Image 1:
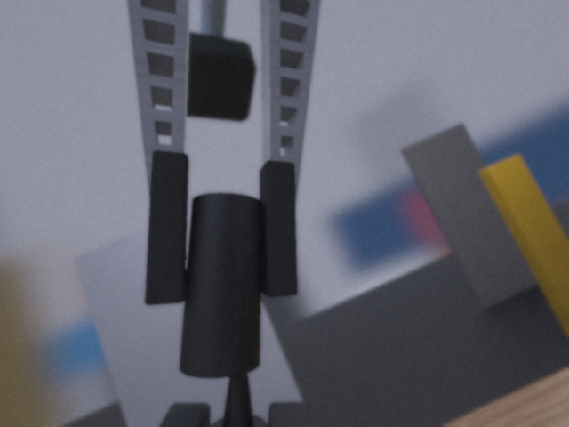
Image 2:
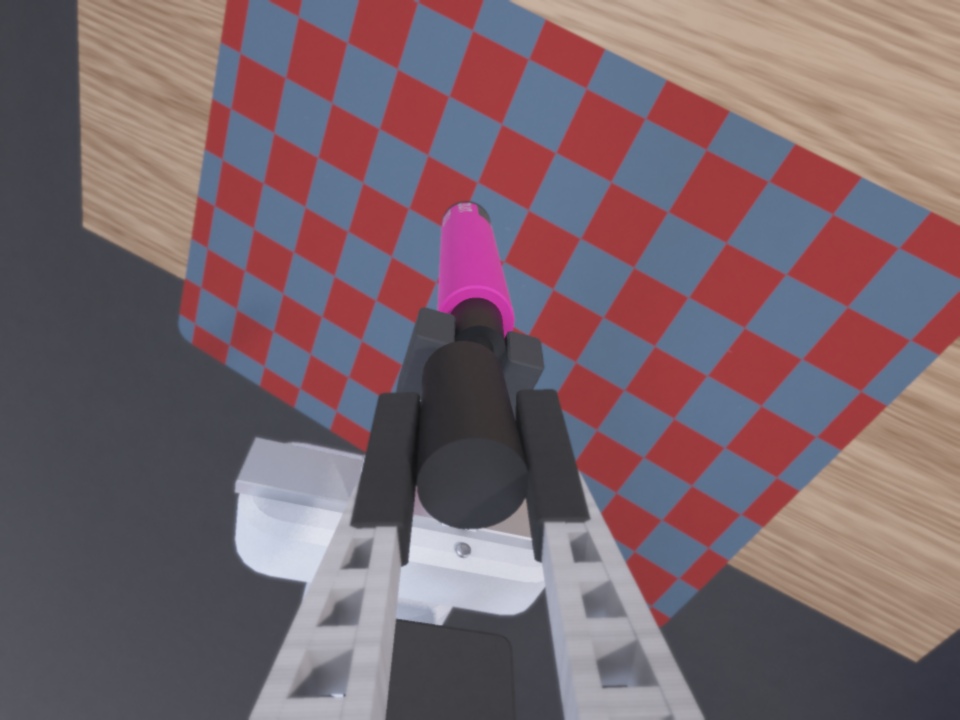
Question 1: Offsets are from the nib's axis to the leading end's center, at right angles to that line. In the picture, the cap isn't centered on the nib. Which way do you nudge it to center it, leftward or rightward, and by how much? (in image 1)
Rightward, 4.2 mm
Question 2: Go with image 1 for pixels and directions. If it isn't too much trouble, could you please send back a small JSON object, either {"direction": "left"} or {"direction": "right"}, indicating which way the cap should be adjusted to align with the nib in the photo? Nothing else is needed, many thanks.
{"direction": "right"}
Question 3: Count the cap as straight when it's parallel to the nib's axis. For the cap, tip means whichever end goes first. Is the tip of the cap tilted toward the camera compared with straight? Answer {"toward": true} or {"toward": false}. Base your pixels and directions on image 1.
{"toward": true}
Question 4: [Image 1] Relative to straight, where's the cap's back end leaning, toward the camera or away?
It's leaning away from the camera.
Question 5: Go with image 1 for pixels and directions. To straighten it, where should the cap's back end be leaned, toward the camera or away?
It should be leaned toward the camera.
